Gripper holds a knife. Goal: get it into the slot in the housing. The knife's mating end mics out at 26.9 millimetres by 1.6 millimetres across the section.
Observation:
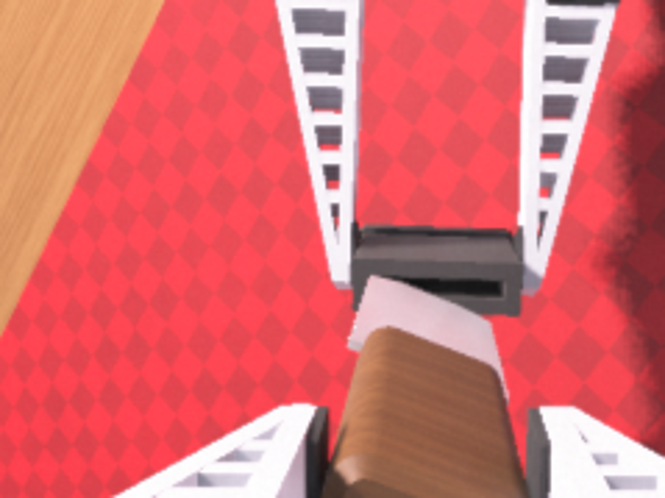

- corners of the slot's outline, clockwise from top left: (370, 276), (504, 281), (503, 298), (369, 293)
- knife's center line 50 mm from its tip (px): (428, 342)

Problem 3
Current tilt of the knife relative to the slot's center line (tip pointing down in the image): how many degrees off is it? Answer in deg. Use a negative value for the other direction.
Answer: 0

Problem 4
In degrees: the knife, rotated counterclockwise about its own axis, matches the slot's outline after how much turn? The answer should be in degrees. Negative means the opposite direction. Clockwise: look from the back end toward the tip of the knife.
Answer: +20

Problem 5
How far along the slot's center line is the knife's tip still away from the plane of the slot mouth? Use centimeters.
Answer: Can't tell exactly from nearly end-on: about 0.00 to 0.80 cm. A side view would settle it.
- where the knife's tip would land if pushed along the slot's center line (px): (429, 294)
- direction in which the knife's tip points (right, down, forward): [0.00, -0.20, 0.98]
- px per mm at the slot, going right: 4.6
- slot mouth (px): (436, 287)
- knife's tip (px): (429, 296)
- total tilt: 0°
